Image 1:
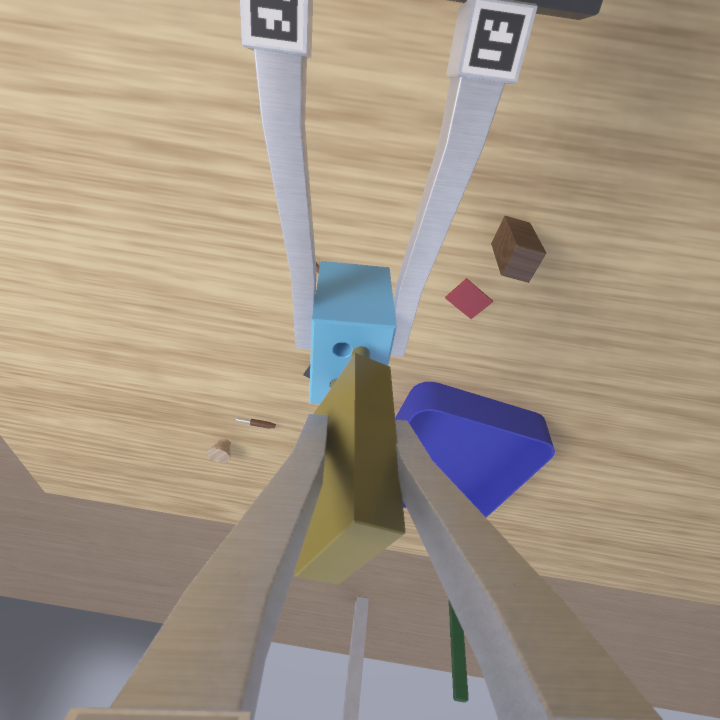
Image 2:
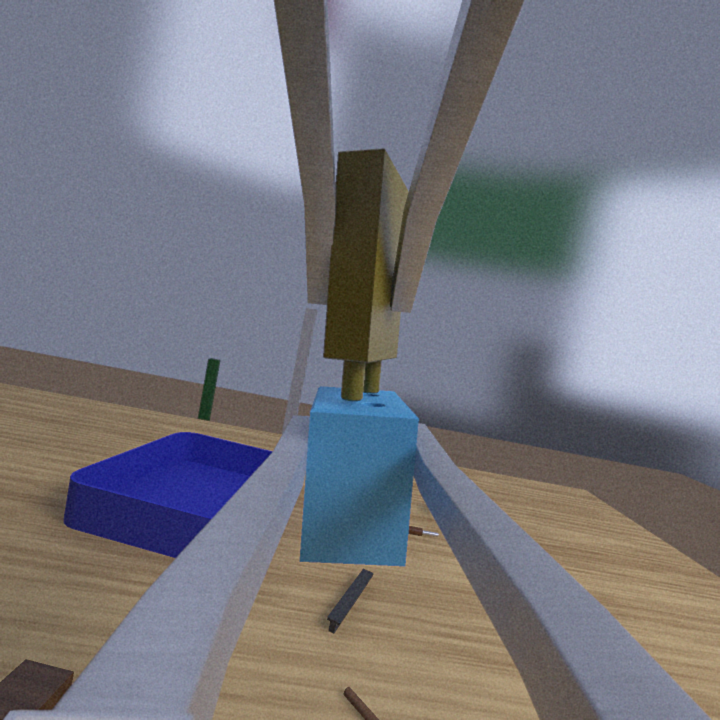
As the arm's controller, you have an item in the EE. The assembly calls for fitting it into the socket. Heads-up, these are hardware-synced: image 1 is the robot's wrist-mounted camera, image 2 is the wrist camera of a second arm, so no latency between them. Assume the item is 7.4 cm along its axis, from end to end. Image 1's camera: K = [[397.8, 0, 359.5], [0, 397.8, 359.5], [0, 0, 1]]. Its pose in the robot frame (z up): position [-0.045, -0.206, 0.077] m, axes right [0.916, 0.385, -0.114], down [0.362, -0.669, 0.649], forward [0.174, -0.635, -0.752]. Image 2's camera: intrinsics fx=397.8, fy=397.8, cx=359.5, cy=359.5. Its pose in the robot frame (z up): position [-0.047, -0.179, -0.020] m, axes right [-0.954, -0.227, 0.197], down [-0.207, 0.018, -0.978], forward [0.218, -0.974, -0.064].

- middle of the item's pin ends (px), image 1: (349, 368)
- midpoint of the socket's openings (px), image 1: (340, 368)
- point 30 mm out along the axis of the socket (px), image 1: (337, 426)
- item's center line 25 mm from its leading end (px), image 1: (348, 416)
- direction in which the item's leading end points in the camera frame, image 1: [0.00, -0.66, 0.75]
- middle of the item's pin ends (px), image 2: (361, 395)
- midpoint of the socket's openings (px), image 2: (370, 399)
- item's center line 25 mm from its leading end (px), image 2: (366, 322)
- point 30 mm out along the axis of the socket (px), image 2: (378, 312)
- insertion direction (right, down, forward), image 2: [-0.08, 0.99, 0.07]
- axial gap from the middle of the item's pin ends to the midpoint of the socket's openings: 1.2 mm
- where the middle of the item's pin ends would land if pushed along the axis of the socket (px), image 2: (360, 399)
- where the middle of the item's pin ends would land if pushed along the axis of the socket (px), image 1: (349, 366)
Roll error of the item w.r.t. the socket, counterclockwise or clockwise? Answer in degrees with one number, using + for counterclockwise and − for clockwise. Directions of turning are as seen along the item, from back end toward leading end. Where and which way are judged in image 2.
-22
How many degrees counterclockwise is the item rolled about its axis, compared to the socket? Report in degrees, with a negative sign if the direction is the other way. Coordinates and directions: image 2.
-22
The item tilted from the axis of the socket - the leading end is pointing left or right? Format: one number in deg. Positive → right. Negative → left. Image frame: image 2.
0
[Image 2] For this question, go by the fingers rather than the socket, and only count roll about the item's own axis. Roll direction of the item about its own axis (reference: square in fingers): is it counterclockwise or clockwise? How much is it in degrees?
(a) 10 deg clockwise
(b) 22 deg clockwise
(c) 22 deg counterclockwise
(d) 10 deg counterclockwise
b
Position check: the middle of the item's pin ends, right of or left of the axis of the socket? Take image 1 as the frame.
right
